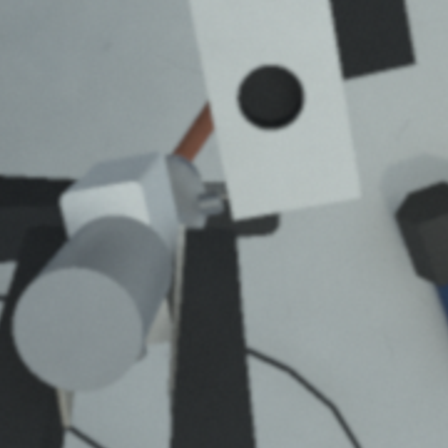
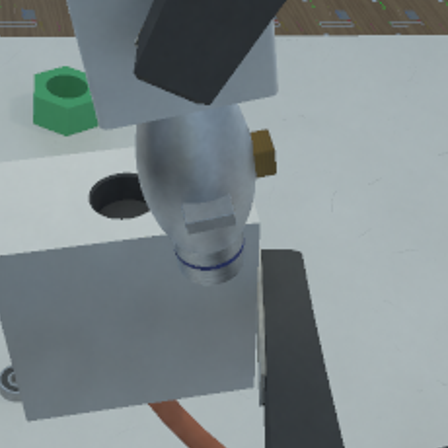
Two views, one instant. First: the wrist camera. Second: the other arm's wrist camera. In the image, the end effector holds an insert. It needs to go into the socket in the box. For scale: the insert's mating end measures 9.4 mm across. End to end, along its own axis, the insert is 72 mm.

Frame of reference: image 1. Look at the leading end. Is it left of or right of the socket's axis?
left
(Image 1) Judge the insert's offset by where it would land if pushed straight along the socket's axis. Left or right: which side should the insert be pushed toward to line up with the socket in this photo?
right
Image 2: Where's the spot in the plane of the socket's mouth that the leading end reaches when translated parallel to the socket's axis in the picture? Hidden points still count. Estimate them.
(212, 269)
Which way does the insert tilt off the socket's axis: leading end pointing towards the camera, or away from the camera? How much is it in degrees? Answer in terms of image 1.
5° away
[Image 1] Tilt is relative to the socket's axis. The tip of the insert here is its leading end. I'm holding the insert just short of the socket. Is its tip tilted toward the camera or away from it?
Away from the camera.
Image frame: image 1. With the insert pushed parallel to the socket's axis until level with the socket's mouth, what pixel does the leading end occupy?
(173, 179)
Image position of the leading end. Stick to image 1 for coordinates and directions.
(172, 183)
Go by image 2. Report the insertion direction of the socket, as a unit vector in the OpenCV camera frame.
[0.01, 0.70, 0.72]
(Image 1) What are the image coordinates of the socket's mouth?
(270, 97)
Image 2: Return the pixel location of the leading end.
(211, 260)
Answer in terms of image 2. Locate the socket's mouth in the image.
(124, 195)
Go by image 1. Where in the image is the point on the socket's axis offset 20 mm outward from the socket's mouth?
(272, 130)
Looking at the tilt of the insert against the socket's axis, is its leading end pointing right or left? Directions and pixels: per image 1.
right
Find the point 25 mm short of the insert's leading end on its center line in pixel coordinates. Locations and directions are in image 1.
(148, 220)
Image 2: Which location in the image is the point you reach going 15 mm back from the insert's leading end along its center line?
(199, 182)
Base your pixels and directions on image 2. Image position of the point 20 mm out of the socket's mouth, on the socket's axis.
(112, 83)
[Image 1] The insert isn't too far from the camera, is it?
Yes, it is.
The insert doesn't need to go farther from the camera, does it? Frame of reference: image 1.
No, it doesn't.
